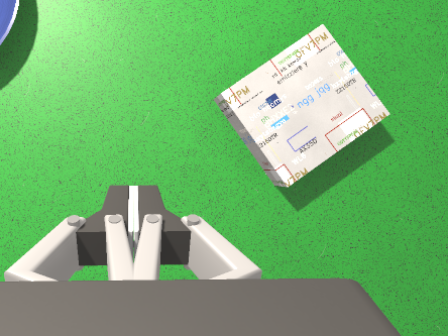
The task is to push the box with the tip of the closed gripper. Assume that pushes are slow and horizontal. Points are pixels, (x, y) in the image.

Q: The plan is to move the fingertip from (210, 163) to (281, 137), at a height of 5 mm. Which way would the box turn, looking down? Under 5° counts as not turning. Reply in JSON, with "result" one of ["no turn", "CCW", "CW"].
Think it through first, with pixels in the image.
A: In the image, it goes mostly right.
The center of mass is at (298, 106). Projected to the push's height, it's at (293, 108).
The push's line passes below the center of mass.
Pushing right, below the center of mass, turns it counterclockwise.
Answer: {"result": "CCW"}
